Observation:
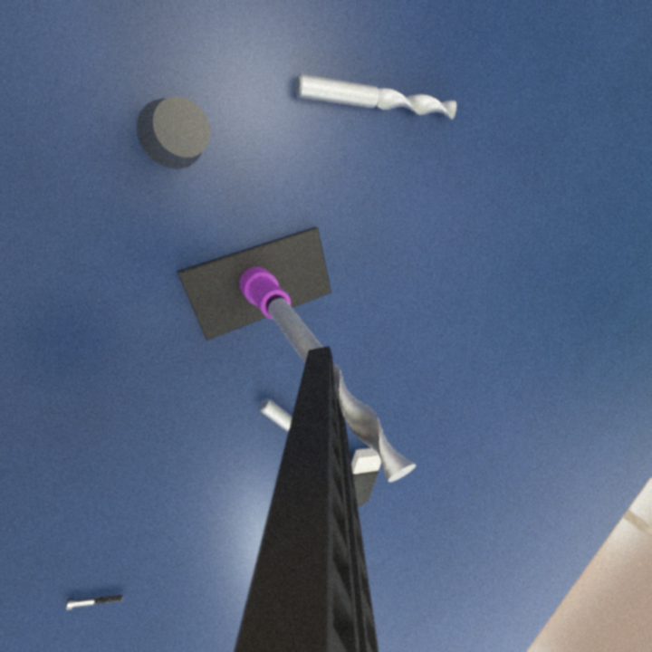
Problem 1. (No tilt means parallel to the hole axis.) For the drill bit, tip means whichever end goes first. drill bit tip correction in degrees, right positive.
3
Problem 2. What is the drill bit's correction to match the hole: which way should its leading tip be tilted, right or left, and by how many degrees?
Right, 3 degrees
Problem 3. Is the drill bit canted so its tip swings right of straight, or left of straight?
Left
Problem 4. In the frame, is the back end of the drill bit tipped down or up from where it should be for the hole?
down
